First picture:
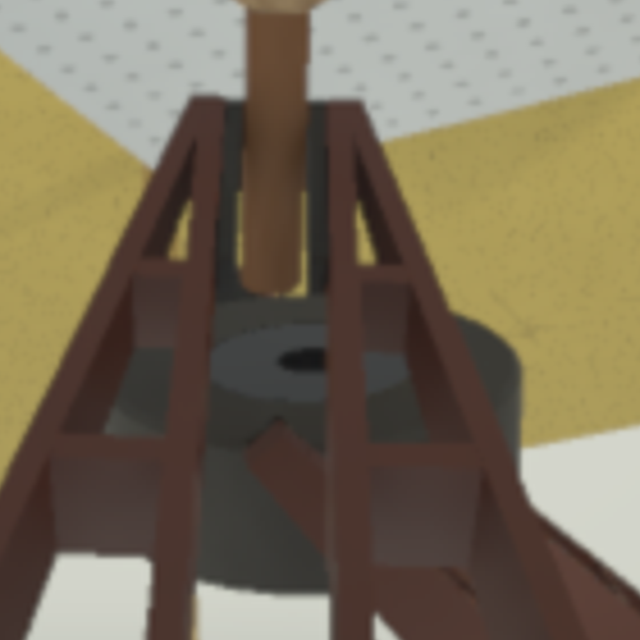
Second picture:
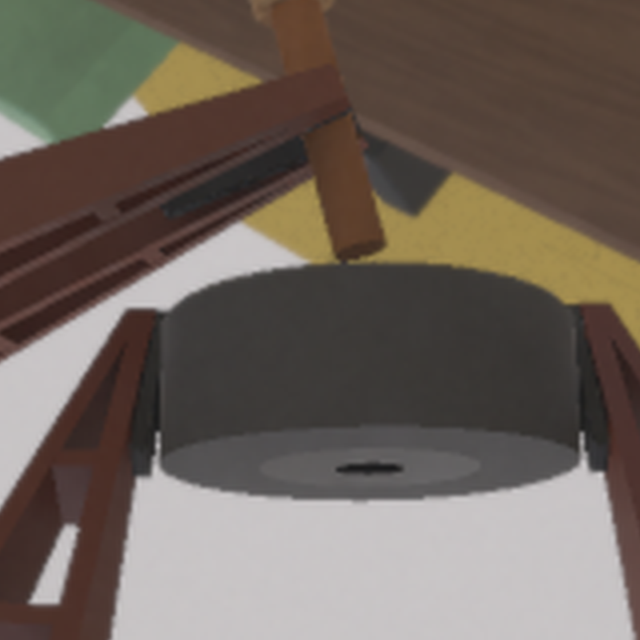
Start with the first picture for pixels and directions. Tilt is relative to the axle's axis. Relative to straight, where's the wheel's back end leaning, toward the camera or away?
It's leaning toward the camera.

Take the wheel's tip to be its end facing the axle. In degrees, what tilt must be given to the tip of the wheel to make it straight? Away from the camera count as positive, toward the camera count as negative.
-14°

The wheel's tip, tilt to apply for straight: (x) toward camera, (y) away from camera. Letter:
x

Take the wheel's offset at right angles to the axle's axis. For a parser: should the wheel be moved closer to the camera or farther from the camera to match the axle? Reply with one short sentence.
It should be moved farther from the camera.

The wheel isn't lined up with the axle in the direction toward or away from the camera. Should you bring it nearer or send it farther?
Farther

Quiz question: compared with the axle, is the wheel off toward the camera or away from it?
Toward it

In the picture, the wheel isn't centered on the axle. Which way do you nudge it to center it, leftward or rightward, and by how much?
Leftward, 4.3 mm

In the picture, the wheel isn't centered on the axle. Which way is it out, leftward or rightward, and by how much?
Rightward, 4.3 mm

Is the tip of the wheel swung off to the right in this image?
No.
